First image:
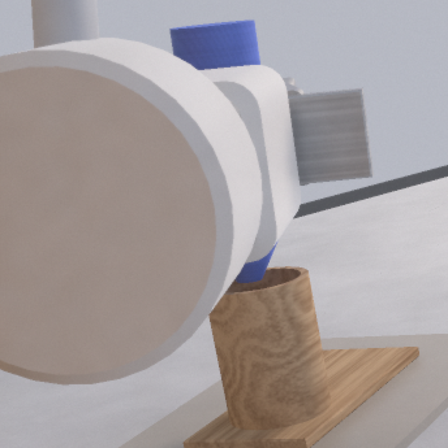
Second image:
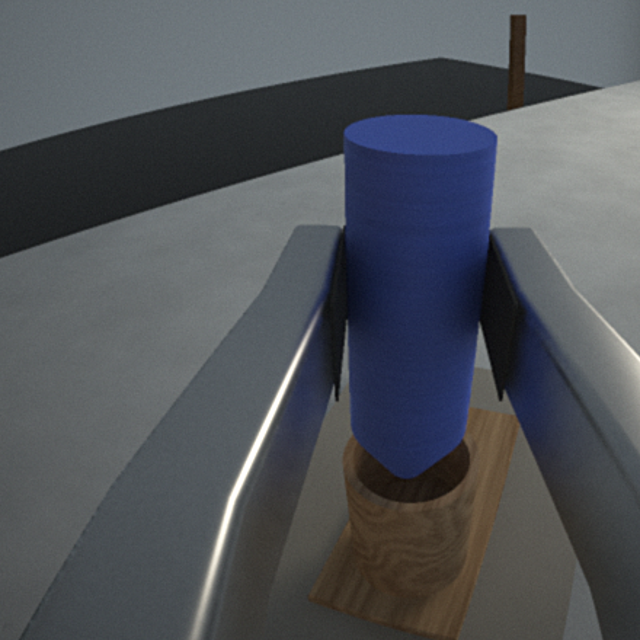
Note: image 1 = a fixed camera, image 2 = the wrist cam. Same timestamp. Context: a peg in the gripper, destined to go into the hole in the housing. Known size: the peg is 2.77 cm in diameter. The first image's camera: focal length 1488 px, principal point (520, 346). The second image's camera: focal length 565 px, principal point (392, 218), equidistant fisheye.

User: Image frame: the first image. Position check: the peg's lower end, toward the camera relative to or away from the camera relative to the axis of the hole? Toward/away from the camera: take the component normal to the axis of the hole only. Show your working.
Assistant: The first image: bottom at (249, 280), hole at (256, 280)
The second image: bottom at (406, 466), hole at (411, 457)
Let g be the gap along the axis, d the offset away from the first image's camera, and s the offset to the right in the first image
s ≈ -2.2 mm
In the first image it looks 0.4 mm out along the axis: 0.98 g + 0.21 d = 0.4
In the second image it looks -2.4 mm out along the axis: 0.65 g + 0.74 d + 0.16 s = -2.4
Solving: g = 1.2 mm, d = -3.9 mm
Final answer: Toward
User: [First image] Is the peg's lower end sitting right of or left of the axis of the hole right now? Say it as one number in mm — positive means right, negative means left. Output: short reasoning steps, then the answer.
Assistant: Bottom at (249, 280), hole at (256, 280)
Gap along the axis ≈ 1.2 mm
Pushed straight in, it lands at (250, 283)
Its miss has a component of 6.4 px left
Scale that way ≈ 2.94 px/mm
Offset = 6.4 / 2.94 = 2.2 mm
Final answer: -2.2
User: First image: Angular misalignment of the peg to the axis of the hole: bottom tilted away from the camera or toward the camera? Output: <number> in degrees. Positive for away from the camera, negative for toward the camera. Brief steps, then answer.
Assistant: If it were straight, the peg would be seen about 78° from end-on
It's seen about 79° from end-on
Its rear end leans 79 - 78 = 1° away from the camera, so its bottom points toward the camera
Final answer: -1
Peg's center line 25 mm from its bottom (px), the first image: (239, 208)
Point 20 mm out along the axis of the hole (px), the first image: (245, 224)
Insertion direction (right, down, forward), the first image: [0.13, 0.95, 0.28]
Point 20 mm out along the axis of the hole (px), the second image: (411, 403)
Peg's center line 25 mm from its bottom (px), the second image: (409, 395)
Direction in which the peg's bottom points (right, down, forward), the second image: [-0.02, 0.92, 0.40]
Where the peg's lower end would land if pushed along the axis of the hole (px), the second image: (406, 468)
